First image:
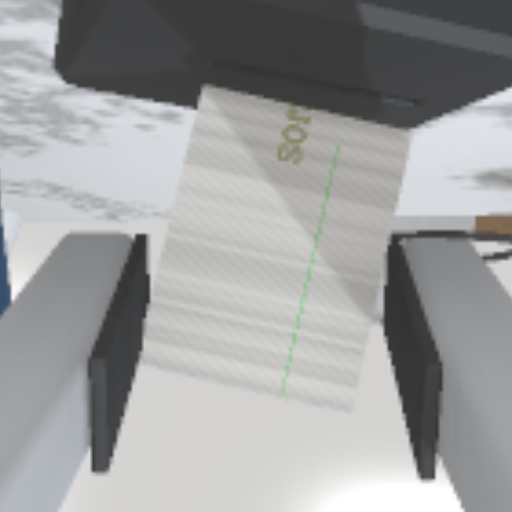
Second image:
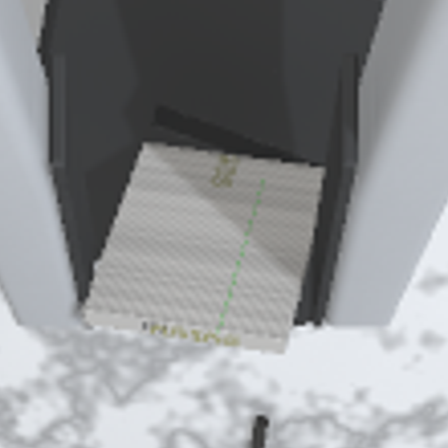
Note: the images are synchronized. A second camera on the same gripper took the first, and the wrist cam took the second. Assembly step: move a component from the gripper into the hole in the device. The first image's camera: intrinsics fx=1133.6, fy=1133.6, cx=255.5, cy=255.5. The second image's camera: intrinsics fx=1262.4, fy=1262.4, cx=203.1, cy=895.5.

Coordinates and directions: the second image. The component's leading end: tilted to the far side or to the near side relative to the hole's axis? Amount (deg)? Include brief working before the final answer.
If it were straight, the component would be seen about 35° from end-on
It's seen about 34° from end-on
Its rear end leans 35 - 34 = 1° to the near side, so its leading end points to the far side
Answer: far side, 1°
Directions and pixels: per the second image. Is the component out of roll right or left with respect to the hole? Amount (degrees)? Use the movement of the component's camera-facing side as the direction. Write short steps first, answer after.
Across its leading end, its midline runs from (144, 149) to (330, 175)
Matched to the hole, that would run from (148, 122) to (323, 201)
So it's rolled about 17° left
Answer: left, 17°
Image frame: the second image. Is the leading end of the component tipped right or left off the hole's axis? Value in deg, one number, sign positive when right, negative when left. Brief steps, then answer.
Leading end at (236, 162)
30 mm back along its center line: (186, 321)
If it were straight, that would be at (213, 331)
The difference has a component of 28.2 px left
At about 8.57 px/mm, that's 28.2 / 8.57 = 3.3 mm
Its rear end leans asin(3.3 / 30) = 6° that way, so its leading end points right
Answer: 6
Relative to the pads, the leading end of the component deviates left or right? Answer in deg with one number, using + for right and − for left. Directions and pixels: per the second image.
12
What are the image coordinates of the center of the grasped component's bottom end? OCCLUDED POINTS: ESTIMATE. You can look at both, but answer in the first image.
(307, 109)
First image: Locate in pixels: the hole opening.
(320, 84)
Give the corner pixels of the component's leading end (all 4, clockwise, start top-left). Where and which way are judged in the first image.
(203, 83), (413, 131), (410, 135), (204, 88)
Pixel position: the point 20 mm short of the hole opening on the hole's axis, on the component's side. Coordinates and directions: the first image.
(299, 258)
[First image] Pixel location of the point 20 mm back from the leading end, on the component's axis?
(267, 281)
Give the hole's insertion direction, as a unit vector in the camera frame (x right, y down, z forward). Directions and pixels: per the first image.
[0.12, -0.99, 0.11]
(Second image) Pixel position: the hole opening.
(247, 149)
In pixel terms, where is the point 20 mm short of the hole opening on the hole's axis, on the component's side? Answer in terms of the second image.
(232, 257)
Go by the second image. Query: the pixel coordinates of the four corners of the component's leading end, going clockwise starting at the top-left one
(144, 141), (330, 167), (329, 183), (145, 157)
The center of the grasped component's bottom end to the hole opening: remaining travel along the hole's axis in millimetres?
3.2 mm
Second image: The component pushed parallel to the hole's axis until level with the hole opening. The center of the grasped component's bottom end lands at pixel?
(239, 146)
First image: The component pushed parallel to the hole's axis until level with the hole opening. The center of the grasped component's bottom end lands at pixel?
(310, 82)
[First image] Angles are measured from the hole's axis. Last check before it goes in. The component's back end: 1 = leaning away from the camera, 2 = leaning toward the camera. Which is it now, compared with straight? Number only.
2
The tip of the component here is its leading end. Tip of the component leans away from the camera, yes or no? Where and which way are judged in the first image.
Yes
